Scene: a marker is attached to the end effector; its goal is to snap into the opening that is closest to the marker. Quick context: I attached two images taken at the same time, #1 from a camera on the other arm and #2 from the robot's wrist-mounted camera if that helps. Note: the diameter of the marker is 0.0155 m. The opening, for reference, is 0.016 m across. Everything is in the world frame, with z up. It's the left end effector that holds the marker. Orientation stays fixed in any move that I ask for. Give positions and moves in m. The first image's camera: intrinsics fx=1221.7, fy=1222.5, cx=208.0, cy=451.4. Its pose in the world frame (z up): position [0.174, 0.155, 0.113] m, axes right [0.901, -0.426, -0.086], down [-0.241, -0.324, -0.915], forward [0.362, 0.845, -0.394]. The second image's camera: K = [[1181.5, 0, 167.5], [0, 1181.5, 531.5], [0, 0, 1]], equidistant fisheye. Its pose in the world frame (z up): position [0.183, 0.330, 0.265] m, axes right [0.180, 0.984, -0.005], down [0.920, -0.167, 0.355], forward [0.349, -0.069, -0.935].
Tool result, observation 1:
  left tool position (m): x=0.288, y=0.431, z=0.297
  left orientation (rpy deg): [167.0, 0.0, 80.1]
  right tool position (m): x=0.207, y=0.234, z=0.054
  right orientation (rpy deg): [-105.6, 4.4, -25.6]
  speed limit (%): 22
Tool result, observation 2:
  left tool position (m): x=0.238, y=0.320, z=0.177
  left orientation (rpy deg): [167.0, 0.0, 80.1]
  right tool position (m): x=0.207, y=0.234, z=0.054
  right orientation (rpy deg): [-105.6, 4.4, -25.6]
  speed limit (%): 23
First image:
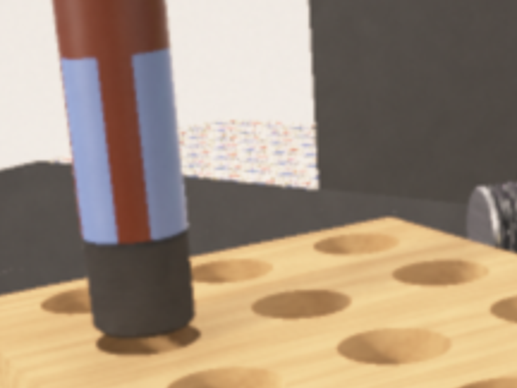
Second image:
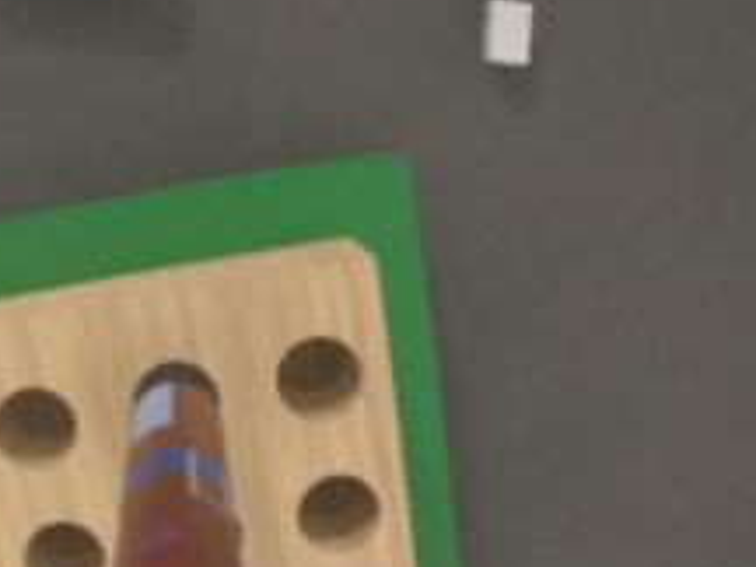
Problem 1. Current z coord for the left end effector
0.177
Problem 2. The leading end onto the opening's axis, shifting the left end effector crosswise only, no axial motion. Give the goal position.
x=0.238, y=0.320, z=0.177
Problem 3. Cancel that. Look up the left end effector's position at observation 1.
x=0.288, y=0.431, z=0.297
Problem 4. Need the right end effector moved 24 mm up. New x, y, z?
x=0.207, y=0.234, z=0.078
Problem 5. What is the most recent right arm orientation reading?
[-105.6, 4.4, -25.6]
